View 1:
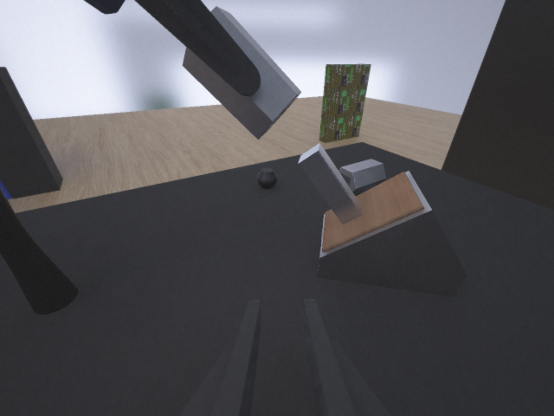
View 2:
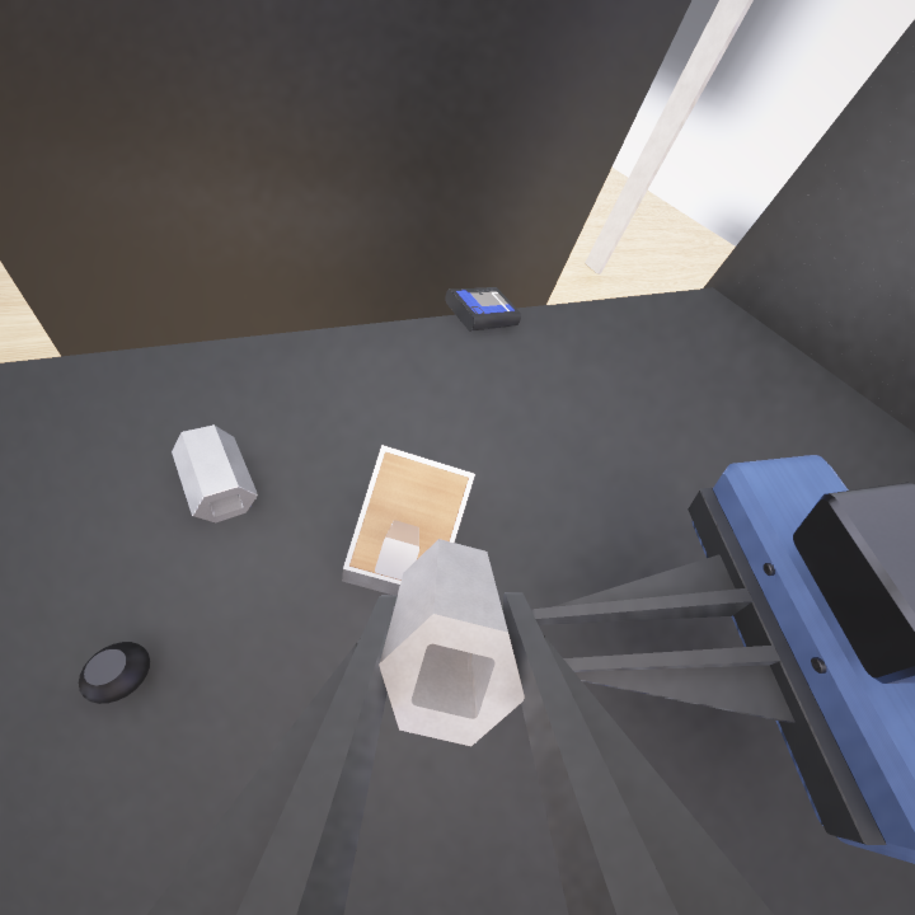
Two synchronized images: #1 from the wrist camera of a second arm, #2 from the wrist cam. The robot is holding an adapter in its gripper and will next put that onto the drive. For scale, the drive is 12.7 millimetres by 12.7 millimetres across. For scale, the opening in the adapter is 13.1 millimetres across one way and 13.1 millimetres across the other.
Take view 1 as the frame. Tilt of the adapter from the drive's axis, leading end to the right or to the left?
right

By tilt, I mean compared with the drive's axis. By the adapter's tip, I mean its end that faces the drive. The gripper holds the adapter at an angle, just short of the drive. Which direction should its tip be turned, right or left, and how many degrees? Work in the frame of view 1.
Left, 9 degrees

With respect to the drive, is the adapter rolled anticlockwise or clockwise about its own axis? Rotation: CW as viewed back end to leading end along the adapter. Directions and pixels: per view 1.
anticlockwise

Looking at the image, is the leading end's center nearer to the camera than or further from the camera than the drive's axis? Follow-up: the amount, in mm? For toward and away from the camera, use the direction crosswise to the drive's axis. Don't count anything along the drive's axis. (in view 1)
nearer, 16.8 mm

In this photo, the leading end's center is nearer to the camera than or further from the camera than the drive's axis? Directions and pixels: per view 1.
nearer

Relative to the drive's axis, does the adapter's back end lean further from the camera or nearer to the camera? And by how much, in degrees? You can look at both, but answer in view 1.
further, 4°

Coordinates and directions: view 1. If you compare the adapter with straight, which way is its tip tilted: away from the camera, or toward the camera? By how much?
Toward the camera, 4 degrees

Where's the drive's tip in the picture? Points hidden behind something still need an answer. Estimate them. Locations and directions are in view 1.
(309, 153)

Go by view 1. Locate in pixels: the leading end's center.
(280, 116)

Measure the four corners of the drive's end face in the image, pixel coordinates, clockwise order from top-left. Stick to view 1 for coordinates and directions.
(300, 155), (320, 142), (318, 150), (297, 163)

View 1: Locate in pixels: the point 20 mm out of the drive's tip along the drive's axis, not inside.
(286, 120)

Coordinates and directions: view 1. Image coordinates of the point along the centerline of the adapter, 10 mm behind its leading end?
(263, 98)

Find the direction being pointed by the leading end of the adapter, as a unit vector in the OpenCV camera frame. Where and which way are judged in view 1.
[0.72, 0.65, 0.24]

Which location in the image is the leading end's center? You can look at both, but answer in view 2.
(451, 584)

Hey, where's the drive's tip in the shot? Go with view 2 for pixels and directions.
(397, 559)

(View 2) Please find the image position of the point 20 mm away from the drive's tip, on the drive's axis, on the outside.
(393, 575)

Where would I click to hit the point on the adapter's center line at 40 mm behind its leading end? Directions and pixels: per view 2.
(452, 681)

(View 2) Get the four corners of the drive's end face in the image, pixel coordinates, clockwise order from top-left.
(385, 536), (420, 547), (409, 582), (373, 572)

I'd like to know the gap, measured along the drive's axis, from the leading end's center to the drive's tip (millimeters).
24.3 mm

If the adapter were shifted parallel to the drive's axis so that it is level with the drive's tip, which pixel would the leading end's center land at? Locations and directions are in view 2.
(445, 563)

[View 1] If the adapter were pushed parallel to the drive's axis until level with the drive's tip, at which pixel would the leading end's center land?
(311, 160)
